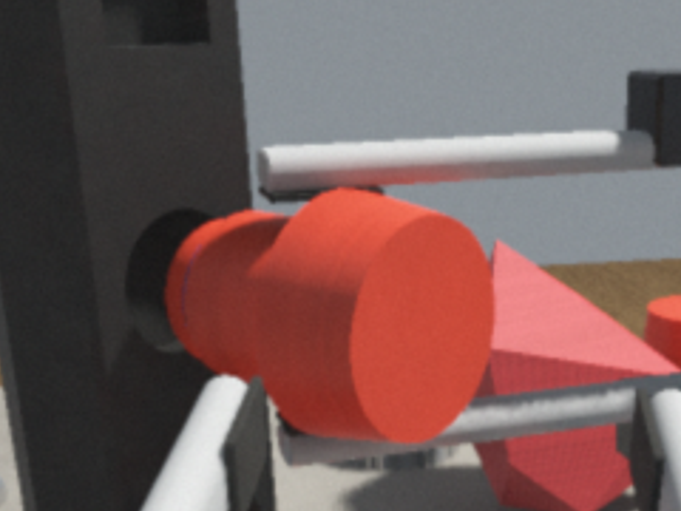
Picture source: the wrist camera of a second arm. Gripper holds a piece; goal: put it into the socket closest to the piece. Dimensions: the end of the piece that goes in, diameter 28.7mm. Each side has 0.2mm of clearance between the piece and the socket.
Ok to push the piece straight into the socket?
Not yet. Move the piece 1 mm toward the top of the picture and 3 mm to the near side. Then push it straight in.
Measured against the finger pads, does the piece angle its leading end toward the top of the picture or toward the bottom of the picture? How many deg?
0 degrees
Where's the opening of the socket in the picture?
[185, 282]
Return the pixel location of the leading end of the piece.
[220, 291]
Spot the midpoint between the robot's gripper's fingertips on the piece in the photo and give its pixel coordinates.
[272, 313]
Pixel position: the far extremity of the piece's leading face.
[269, 300]
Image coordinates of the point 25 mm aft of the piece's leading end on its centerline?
[311, 308]
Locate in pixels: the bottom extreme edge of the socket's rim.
[173, 353]
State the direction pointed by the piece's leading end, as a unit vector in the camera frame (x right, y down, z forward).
[-0.81, -0.21, 0.55]
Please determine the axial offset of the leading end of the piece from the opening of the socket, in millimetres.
7 mm
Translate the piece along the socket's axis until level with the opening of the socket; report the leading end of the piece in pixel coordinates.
[196, 286]
